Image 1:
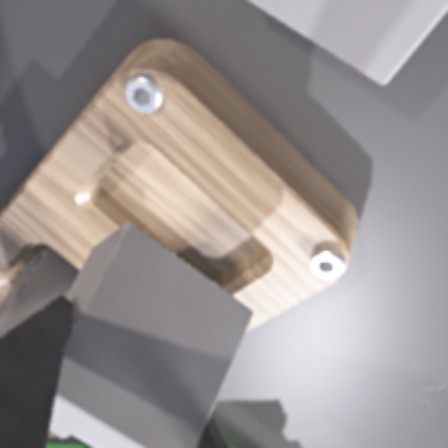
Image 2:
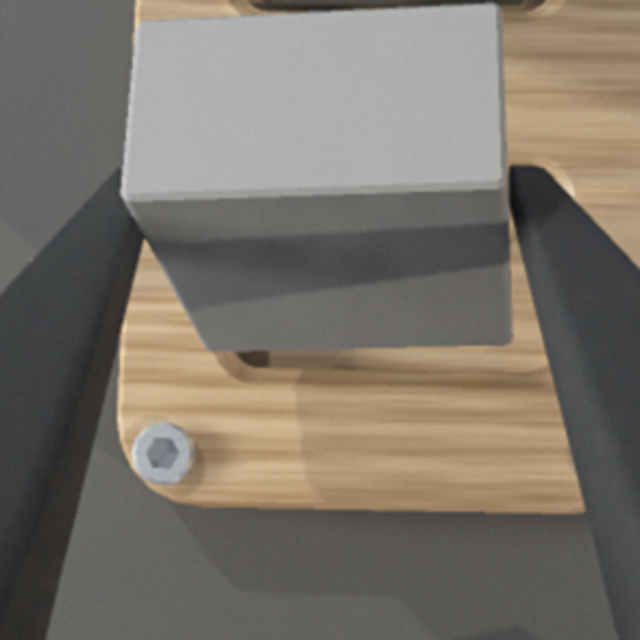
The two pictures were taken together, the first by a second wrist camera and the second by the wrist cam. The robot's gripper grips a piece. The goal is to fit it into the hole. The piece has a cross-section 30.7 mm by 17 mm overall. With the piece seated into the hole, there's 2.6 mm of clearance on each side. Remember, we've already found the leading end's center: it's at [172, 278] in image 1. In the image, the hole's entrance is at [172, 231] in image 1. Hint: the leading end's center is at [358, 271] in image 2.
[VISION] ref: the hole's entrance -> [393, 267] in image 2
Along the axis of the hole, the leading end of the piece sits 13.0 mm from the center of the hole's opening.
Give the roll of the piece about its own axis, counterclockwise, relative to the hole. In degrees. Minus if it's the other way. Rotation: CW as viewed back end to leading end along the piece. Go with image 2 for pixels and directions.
+0.9

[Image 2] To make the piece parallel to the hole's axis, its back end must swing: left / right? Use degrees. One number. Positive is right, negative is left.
+4.5

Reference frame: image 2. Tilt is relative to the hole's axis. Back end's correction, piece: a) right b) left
a

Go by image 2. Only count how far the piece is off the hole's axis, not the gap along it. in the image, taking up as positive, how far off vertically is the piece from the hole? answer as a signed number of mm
-2 mm

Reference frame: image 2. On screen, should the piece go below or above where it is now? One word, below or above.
above

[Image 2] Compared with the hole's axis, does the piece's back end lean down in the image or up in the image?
up

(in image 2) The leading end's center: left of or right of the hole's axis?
left

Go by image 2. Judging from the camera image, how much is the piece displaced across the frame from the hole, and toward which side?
4 mm toward the left
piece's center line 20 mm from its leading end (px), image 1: [131, 365]
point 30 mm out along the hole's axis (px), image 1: [121, 334]
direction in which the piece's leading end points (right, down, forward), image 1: [0.41, -0.85, 0.33]
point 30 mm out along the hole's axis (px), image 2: [392, 215]
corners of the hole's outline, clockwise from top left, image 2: [233, 167], [556, 169], [559, 370], [227, 366]
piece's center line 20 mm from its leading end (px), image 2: [335, 182]
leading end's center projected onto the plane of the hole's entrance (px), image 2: [360, 289]
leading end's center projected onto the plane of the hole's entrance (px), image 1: [192, 236]

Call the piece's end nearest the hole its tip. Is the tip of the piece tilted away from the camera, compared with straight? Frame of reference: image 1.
No

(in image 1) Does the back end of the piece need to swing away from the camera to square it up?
No

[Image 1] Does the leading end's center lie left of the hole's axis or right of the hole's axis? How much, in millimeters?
4 mm right

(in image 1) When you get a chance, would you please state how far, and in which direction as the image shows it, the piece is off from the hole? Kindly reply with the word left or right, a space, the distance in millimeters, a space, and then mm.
right 4 mm
